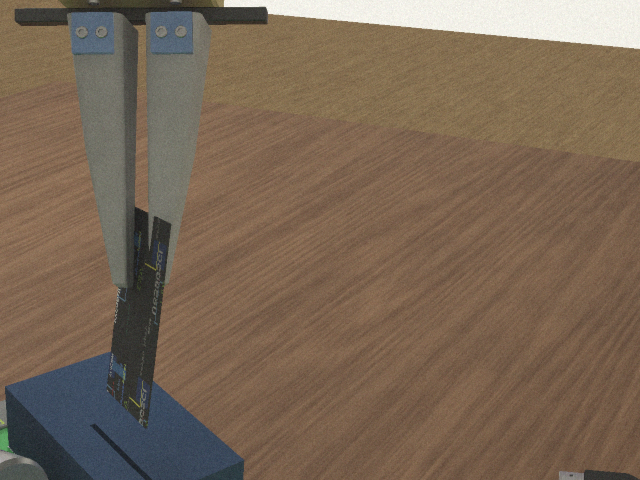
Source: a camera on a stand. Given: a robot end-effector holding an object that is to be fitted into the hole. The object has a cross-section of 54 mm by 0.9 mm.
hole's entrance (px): (123, 454)
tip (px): (125, 408)
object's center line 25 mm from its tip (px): (132, 352)
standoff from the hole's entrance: 29 mm
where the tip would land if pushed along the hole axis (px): (126, 463)

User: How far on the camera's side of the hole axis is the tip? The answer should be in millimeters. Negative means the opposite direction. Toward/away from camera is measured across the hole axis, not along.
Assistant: 6

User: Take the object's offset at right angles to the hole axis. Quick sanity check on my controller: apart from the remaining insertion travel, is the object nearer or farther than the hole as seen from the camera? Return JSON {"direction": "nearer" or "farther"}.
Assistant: {"direction": "nearer"}

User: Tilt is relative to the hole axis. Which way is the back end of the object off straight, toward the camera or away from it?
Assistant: Away from the camera, by 18°.

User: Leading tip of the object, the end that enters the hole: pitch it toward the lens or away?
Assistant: Away

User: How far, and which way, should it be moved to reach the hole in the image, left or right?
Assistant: 1 mm left

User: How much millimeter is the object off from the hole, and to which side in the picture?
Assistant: 1 mm to the right

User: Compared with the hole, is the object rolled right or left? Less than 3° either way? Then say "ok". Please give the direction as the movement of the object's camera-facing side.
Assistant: left

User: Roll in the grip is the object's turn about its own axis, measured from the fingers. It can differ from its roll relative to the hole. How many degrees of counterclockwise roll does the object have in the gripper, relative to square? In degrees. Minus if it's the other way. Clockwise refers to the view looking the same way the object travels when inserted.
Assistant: 29

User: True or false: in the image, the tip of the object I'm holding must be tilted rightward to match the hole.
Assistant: True

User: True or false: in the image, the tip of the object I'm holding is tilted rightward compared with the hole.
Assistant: False
